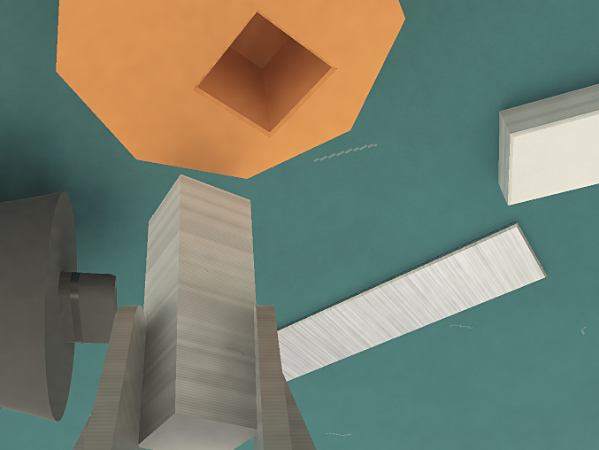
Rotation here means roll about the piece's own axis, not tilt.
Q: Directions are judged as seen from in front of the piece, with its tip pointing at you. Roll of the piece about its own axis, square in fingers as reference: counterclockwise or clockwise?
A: counterclockwise
